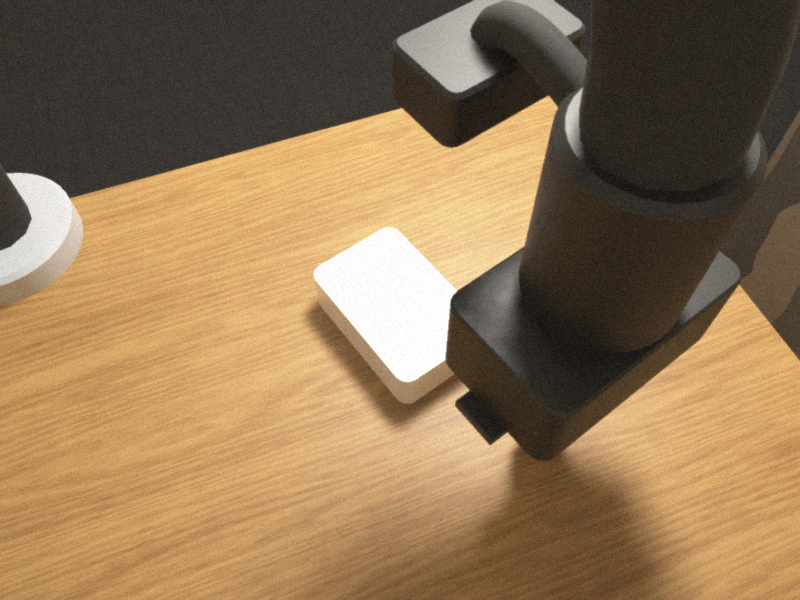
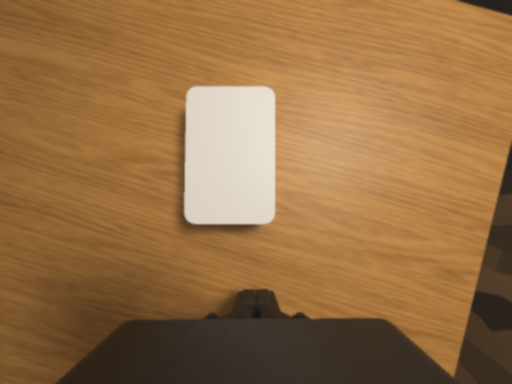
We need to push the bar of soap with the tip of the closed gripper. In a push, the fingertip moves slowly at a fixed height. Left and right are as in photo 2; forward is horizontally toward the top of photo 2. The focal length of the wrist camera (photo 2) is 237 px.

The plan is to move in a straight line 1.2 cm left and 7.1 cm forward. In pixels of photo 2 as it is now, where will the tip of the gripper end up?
[238, 196]

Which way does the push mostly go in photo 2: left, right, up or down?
up

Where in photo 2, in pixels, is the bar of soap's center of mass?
[232, 158]

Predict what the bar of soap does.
It slides along with almost no turn.

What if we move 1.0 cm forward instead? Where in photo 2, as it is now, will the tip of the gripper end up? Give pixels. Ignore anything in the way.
[255, 285]

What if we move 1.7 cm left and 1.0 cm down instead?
[232, 295]
